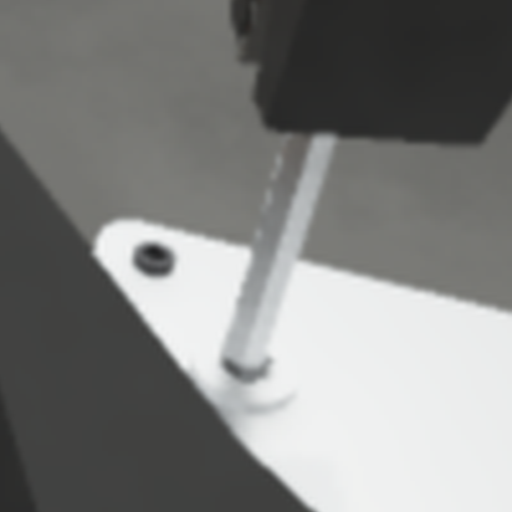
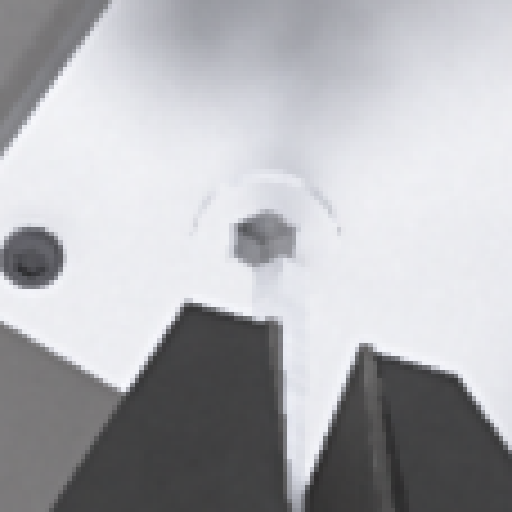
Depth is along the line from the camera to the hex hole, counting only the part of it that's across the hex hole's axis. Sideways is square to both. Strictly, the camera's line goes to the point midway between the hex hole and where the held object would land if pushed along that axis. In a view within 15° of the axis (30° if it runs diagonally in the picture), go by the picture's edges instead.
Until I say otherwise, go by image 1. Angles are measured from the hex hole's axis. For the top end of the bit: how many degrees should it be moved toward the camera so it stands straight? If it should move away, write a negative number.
+3°
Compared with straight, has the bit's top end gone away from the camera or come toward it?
Away
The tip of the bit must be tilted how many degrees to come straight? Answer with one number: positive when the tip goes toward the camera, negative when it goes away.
-3°
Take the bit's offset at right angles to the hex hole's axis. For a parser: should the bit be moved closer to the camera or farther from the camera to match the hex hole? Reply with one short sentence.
It should be moved farther from the camera.
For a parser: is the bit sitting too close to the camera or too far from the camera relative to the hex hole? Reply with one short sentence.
It is too close to the camera.
